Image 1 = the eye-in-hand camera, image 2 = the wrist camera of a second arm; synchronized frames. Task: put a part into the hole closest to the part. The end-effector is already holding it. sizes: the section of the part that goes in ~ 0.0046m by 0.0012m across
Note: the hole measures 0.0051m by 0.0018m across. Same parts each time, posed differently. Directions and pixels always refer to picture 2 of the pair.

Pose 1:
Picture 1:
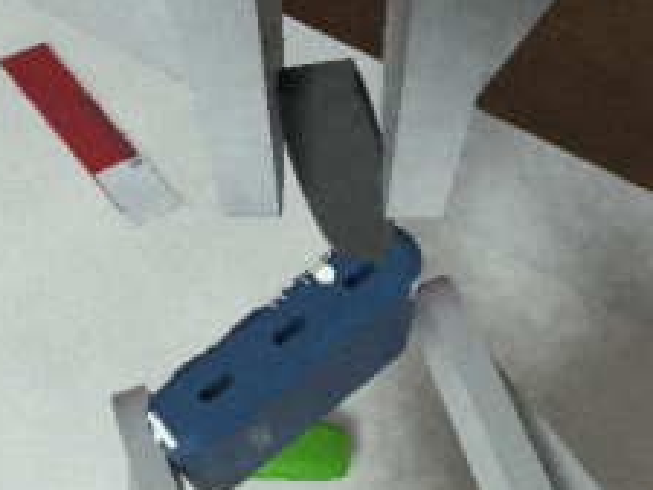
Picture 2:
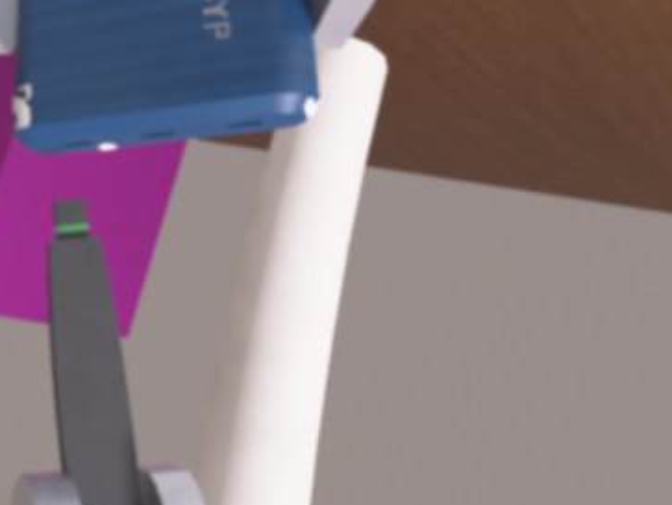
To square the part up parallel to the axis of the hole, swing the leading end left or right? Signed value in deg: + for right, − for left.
7

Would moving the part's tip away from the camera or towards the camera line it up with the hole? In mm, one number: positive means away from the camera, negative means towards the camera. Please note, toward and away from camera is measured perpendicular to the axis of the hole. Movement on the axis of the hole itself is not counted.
0.7

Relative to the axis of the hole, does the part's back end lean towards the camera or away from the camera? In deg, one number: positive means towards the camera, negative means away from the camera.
3

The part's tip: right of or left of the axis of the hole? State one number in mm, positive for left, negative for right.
1.0
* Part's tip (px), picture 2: (68, 200)

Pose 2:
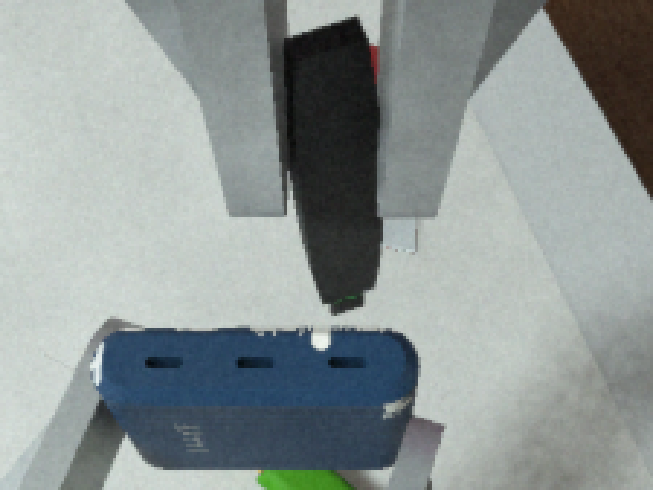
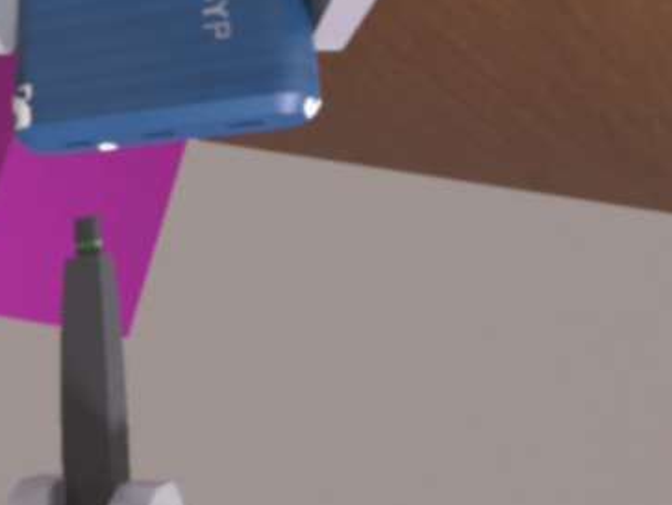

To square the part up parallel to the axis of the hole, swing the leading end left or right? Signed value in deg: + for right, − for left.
2

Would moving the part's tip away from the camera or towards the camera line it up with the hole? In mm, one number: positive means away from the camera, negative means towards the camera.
-3.4

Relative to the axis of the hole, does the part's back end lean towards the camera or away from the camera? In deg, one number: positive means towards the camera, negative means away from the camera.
-2

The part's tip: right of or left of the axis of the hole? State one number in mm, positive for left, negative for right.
-1.6
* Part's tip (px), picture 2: (86, 216)
